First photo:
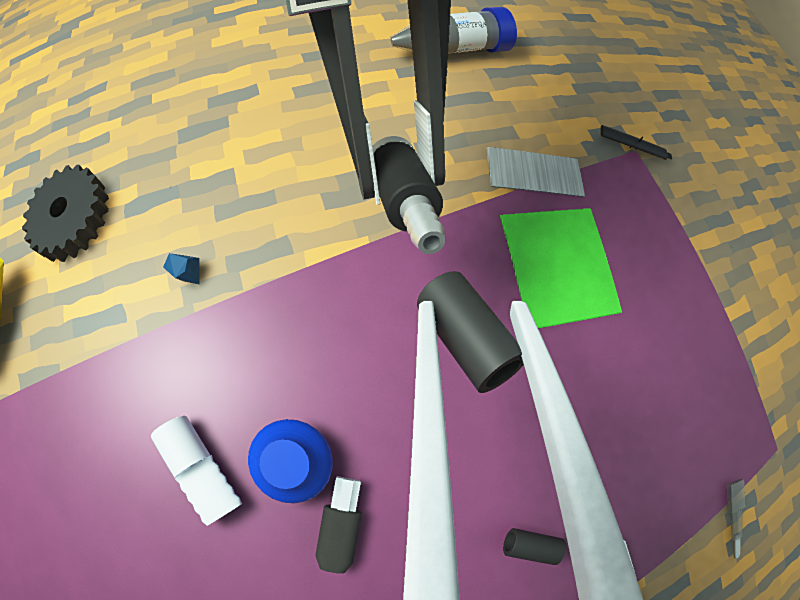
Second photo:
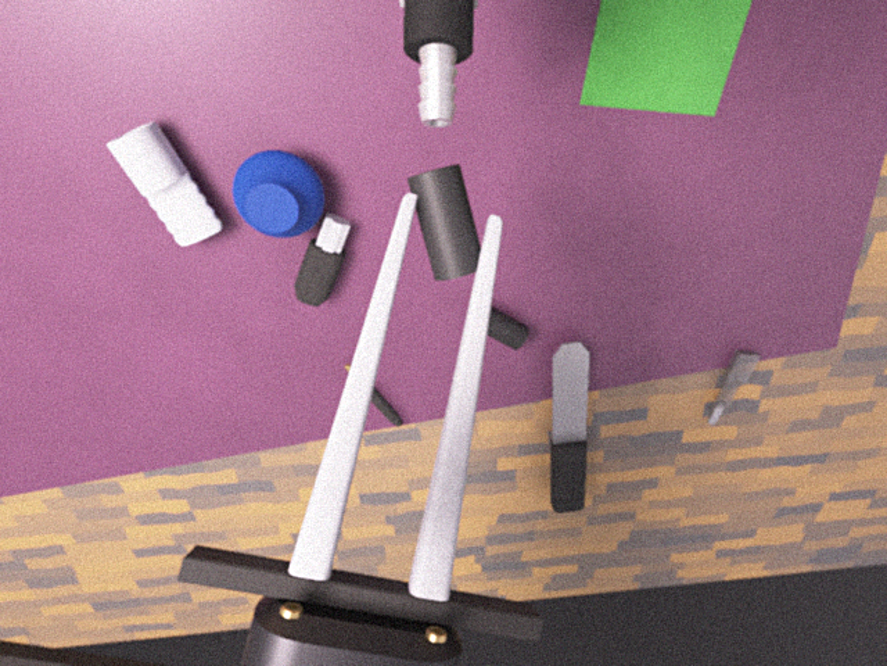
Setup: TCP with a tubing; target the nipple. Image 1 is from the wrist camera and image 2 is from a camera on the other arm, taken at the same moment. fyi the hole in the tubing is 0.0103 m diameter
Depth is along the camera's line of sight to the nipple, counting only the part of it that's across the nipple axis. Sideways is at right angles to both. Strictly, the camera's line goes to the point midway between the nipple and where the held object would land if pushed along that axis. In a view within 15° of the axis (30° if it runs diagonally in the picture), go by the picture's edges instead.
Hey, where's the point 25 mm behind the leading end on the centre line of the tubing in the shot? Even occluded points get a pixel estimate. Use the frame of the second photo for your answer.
[456, 260]

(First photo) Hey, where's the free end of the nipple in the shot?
[431, 242]

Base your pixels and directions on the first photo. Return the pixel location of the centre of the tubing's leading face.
[440, 291]

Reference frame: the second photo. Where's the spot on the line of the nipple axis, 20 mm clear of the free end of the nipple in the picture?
[435, 201]

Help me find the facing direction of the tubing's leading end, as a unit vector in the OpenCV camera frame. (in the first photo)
[-0.49, -0.70, 0.52]

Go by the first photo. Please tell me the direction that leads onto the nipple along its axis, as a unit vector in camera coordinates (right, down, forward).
[-0.21, -0.67, 0.71]

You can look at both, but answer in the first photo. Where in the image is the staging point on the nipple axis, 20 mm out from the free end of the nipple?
[454, 291]

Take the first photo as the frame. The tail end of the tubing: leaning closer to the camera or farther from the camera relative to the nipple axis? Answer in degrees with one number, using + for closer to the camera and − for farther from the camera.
-15

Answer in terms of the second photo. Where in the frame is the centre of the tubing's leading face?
[433, 171]

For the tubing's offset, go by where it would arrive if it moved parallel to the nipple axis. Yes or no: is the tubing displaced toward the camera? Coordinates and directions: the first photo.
No

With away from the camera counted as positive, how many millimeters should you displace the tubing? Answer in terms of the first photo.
-8.1 mm

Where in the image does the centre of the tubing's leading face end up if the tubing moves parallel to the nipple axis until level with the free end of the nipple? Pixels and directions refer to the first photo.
[430, 267]

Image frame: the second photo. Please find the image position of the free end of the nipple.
[437, 123]

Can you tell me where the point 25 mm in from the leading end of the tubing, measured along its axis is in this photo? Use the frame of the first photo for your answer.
[494, 362]

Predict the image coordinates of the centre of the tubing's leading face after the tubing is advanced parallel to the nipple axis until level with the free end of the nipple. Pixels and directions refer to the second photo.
[433, 133]

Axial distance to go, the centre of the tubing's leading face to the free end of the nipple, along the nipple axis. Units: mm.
10.1 mm

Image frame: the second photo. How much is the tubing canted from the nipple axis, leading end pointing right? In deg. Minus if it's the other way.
-16

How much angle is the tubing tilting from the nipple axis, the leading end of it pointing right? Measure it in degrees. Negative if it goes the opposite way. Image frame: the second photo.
-16
